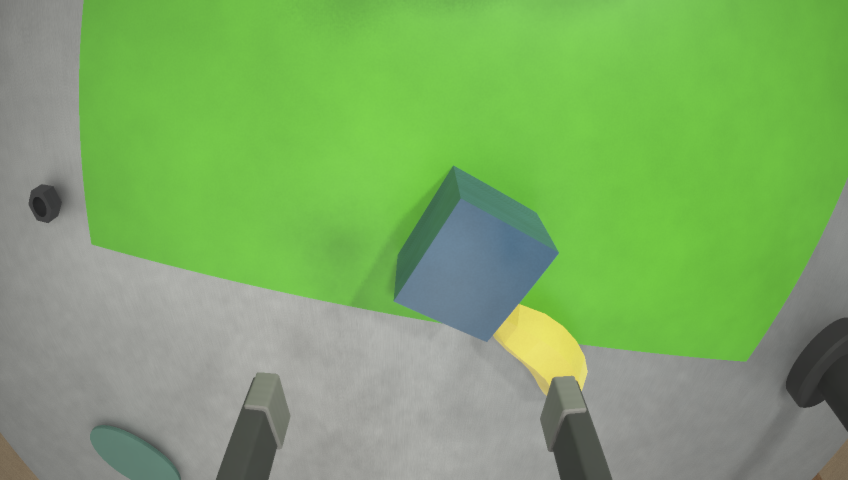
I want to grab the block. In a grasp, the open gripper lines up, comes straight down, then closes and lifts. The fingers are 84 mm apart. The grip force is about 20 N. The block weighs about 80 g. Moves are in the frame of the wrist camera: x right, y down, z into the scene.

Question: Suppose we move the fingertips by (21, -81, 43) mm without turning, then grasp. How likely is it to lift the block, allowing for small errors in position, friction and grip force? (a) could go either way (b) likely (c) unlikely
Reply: c

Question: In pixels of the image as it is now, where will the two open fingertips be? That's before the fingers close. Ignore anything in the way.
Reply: (365, 163) and (568, 168)
